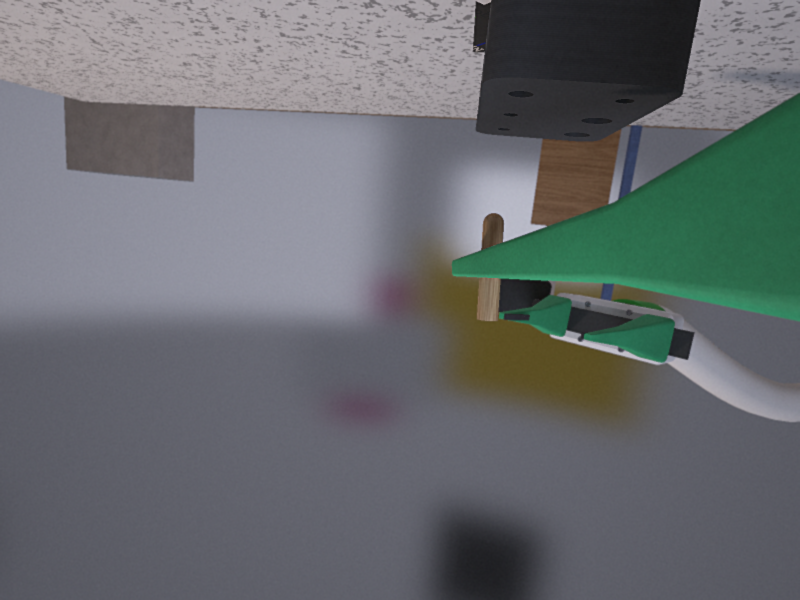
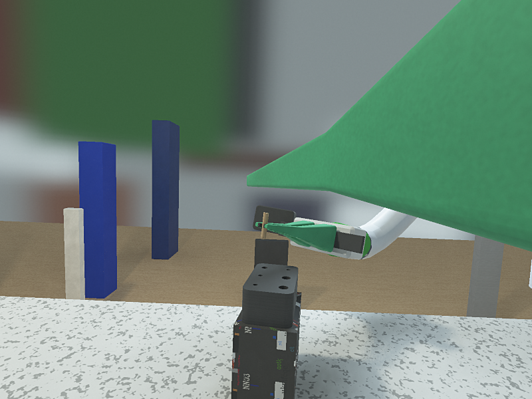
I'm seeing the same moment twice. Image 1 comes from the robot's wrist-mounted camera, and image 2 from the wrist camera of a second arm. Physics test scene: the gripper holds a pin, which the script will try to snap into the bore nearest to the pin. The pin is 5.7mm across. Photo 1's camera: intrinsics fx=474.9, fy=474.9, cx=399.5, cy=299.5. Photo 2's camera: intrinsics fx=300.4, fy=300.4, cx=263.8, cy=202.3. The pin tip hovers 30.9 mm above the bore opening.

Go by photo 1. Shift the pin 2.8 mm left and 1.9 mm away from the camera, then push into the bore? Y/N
No. That move goes the wrong way. Tilt the pin's back end 4° left and 5° away from the camera, pivoting on its tip. Move the pin 2.8 mm right and 1.9 mm away from the camera. Then guide it straight in.
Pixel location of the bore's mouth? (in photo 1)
[520, 94]
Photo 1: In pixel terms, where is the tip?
[494, 213]
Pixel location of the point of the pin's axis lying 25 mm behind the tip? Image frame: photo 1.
[488, 305]
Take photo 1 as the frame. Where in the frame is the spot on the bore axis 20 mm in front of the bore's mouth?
[510, 173]
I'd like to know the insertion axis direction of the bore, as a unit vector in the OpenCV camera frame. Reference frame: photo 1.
[0.09, -0.98, -0.19]
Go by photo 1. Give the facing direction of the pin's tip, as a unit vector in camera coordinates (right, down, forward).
[0.05, -0.99, -0.09]
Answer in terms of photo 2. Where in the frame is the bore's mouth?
[264, 267]
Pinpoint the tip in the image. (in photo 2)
[263, 239]
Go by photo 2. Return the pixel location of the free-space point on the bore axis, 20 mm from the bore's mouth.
[265, 249]
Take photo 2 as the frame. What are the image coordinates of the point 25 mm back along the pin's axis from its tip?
[265, 216]
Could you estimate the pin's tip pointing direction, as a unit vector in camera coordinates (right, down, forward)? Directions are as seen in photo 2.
[-0.11, 0.99, 0.01]
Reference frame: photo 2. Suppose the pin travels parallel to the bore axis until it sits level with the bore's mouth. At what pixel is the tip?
[262, 266]
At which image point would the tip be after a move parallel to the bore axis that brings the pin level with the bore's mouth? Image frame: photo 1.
[509, 91]
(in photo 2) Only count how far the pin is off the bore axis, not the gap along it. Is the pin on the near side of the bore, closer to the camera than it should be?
No
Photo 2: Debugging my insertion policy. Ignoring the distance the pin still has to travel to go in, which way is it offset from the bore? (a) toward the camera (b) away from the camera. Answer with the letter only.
b
